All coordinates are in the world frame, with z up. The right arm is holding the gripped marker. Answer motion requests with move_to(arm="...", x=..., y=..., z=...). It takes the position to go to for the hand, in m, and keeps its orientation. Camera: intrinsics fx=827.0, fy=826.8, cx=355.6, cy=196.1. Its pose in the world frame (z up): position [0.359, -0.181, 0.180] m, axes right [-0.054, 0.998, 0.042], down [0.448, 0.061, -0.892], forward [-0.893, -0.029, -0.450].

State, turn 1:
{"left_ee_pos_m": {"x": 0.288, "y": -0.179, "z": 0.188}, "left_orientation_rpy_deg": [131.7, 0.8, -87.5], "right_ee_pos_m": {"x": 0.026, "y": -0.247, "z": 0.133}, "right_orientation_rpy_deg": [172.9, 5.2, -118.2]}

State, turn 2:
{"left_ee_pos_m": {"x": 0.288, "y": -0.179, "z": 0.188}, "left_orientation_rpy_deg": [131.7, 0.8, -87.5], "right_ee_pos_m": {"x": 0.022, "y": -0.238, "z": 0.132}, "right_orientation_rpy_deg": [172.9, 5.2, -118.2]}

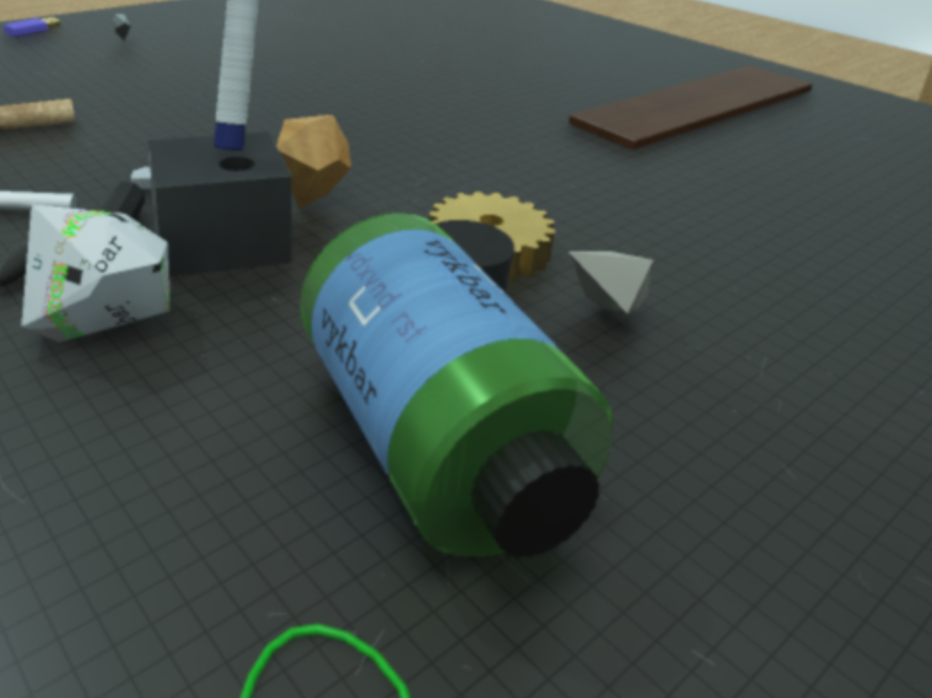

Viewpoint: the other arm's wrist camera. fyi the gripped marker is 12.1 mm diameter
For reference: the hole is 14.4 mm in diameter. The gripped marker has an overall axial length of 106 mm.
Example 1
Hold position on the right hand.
move_to(arm="right", x=0.022, y=-0.238, z=0.132)

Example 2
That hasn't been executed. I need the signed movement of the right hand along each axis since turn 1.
{"x": -0.004, "y": 0.009, "z": -0.001}
